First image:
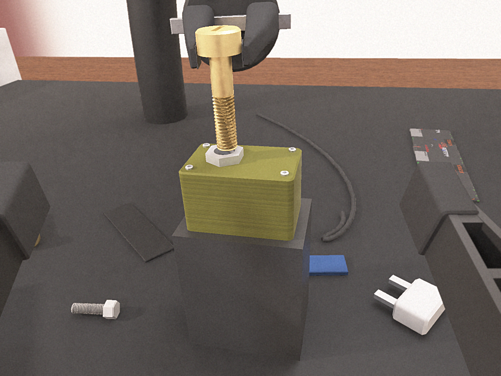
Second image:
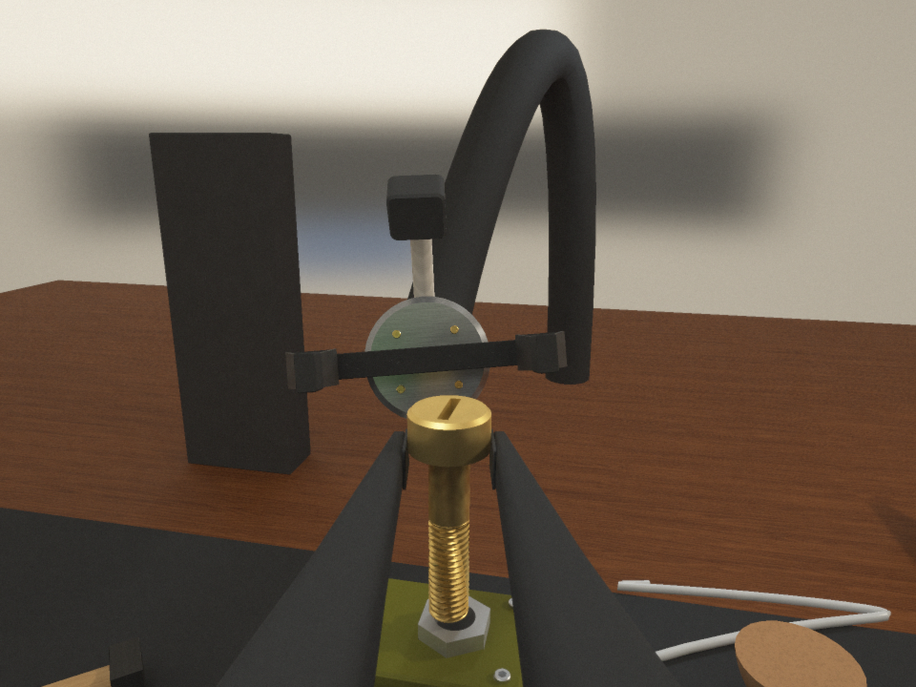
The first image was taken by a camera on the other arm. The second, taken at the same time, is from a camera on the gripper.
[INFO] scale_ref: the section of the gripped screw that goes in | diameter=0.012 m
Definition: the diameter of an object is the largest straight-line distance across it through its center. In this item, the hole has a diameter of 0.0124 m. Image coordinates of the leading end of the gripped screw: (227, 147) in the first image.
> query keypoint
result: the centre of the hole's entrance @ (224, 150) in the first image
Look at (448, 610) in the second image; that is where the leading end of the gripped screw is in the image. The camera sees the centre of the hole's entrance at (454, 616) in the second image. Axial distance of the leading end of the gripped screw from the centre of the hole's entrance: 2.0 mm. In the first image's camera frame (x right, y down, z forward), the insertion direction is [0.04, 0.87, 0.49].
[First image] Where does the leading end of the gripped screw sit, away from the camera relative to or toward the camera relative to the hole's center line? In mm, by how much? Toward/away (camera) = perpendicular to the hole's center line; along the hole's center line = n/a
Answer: 0.4 mm toward

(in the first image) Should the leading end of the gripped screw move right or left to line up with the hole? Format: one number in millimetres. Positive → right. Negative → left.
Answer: -1.8

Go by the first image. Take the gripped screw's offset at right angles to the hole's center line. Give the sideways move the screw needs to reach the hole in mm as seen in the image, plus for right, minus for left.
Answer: -1.8 mm
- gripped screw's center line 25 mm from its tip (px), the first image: (223, 105)
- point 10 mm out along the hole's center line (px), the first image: (223, 134)
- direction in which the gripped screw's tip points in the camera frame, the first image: [0.04, 0.87, 0.49]
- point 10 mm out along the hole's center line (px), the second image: (454, 587)
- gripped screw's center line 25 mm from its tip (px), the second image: (448, 536)
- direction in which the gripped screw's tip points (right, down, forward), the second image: [-0.01, 0.96, 0.28]
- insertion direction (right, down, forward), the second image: [-0.01, 0.96, 0.28]
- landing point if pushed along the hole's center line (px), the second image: (448, 615)
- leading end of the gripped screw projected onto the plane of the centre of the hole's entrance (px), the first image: (227, 150)
